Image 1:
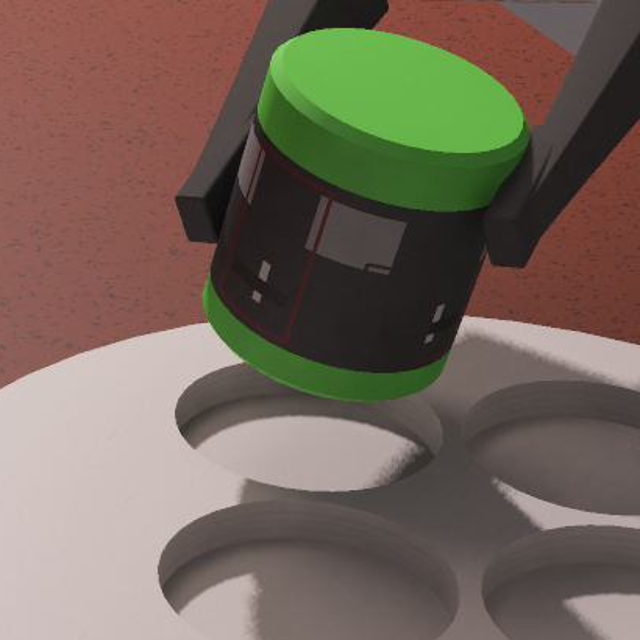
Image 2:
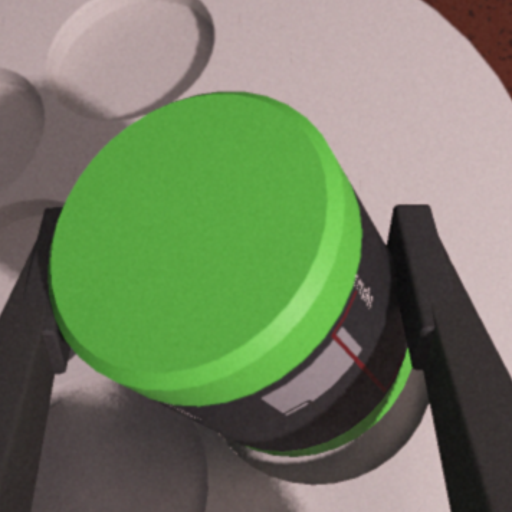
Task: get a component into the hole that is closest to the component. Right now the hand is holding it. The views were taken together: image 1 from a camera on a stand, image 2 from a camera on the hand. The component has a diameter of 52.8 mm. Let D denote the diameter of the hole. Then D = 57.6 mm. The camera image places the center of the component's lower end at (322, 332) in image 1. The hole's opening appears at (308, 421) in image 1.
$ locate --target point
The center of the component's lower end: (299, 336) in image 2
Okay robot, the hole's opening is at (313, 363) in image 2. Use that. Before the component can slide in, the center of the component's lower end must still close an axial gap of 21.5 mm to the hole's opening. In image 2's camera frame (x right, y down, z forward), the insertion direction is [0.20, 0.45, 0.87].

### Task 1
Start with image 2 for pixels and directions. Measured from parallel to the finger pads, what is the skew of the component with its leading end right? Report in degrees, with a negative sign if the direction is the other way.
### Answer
23

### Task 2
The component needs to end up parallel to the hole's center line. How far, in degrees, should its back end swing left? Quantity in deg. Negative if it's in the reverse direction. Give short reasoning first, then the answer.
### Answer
Leading end at (299, 336)
50 mm back along its center line: (202, 244)
If it were straight, that would be at (260, 235)
The difference has a component of 57.4 px left
At about 6.01 px/mm, that's 57.4 / 6.01 = 9.6 mm
Its back end leans asin(9.6 / 50) = 11° that way, so its leading end points right
Answer: -11

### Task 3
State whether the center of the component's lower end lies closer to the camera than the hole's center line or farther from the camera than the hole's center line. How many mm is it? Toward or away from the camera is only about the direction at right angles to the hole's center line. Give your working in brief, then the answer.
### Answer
Image 2: leading end at (299, 336), hole at (313, 363)
Image 1: leading end at (322, 332), hole at (308, 421)
Let g be the gap along the axis, d the offset away from image 2's camera, and s the offset to the right in image 2
s ≈ -0.8 mm
In image 2 it looks 6.5 mm out along the axis: 0.32 g + 0.95 d + 0.01 s = 6.5
In image 1 it looks 18.9 mm out along the axis: 0.87 g - 0.48 d + 0.05 s = 18.9
Solving: g = 21.5 mm, d = -0.4 mm
Answer: Closer, 0.4 mm
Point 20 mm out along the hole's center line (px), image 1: (317, 338)
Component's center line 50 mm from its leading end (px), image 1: (391, 125)
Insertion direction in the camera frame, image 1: [-0.06, 0.87, 0.49]
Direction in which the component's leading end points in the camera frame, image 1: [-0.23, 0.80, 0.56]
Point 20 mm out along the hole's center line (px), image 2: (303, 336)
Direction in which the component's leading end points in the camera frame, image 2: [0.39, 0.43, 0.82]
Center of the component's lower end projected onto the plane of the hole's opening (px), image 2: (311, 365)
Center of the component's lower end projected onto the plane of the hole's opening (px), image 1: (312, 421)

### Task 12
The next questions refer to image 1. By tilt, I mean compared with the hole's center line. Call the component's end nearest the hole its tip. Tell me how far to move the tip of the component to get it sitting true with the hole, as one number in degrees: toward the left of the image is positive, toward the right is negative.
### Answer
-11°

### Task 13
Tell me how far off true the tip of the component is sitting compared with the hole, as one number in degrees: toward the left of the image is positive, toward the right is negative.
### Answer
11°

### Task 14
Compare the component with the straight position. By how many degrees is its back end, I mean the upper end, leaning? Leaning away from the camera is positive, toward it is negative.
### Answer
-5°

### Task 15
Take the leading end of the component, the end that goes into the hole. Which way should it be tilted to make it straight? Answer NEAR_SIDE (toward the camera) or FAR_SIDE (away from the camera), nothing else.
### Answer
NEAR_SIDE
